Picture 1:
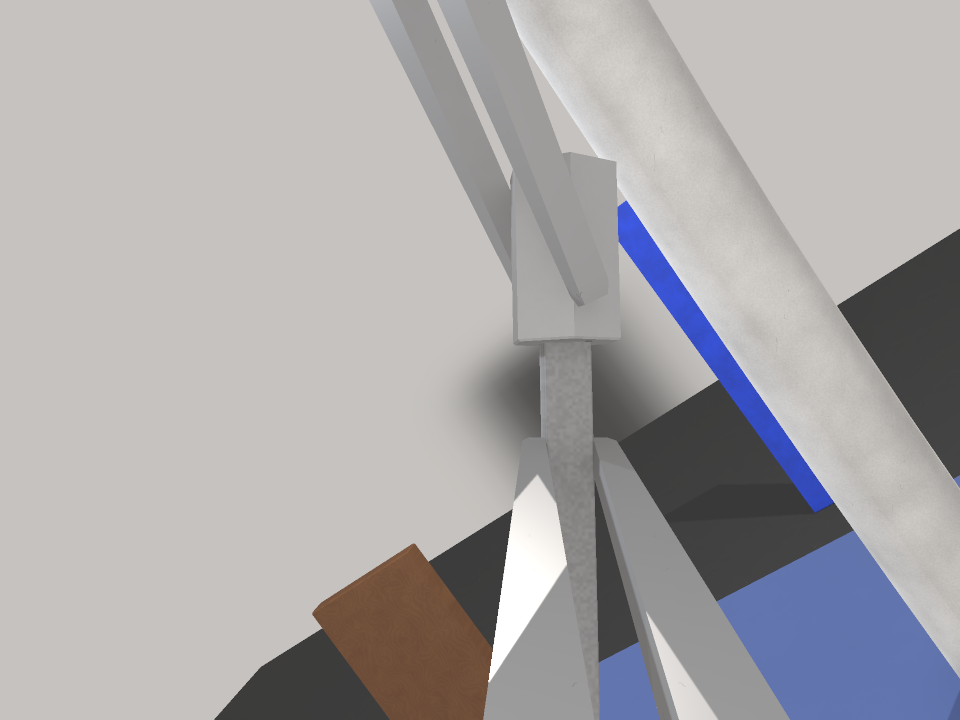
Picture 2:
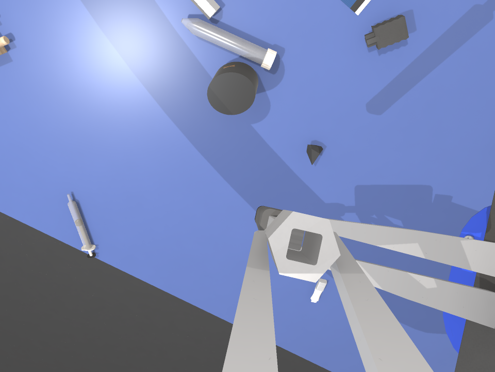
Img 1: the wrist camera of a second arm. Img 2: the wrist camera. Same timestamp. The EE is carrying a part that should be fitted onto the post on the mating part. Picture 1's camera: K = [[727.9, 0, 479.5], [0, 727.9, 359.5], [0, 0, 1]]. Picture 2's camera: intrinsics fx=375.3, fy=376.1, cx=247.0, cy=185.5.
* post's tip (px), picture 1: (564, 344)
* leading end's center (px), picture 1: (565, 342)
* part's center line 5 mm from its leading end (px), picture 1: (564, 306)
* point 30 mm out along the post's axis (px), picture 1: (559, 130)
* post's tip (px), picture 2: (291, 237)
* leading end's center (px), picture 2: (291, 236)
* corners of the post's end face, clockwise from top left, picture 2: (282, 223), (305, 228), (300, 250), (277, 245)
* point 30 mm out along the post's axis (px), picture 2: (308, 250)
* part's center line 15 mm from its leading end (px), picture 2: (298, 242)
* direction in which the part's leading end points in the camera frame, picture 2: [0.01, 0.05, 1.00]
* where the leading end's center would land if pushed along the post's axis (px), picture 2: (291, 236)
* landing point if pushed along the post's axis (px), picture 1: (565, 344)
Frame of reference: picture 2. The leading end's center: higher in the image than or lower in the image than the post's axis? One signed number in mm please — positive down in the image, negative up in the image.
-0.1
